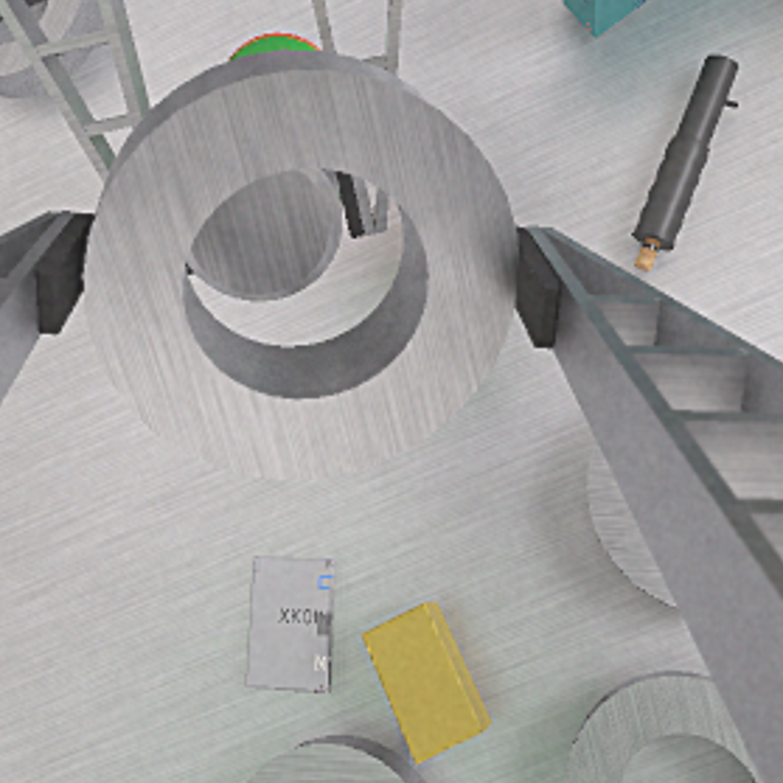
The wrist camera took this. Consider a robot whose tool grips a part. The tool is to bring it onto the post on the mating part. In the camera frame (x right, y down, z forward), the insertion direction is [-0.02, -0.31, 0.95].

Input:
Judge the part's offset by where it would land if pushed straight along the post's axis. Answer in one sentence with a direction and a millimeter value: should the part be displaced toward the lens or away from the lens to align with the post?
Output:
It should be displaced 3 mm away from the lens.
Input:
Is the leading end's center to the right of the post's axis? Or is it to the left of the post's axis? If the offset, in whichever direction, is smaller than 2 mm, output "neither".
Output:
right
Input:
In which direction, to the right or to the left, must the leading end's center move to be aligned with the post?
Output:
left
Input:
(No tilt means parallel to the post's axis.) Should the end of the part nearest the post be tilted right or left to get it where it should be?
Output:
right
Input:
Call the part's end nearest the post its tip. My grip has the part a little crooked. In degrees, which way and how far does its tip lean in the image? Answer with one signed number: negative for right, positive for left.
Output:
6°
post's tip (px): (257, 227)
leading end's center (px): (294, 245)
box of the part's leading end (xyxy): [96, 50, 484, 418]
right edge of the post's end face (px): (328, 234)
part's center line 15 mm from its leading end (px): (306, 285)
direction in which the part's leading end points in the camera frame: [-0.13, -0.31, 0.94]
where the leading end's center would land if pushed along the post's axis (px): (296, 215)
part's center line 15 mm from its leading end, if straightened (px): (292, 285)
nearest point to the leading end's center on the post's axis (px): (252, 258)
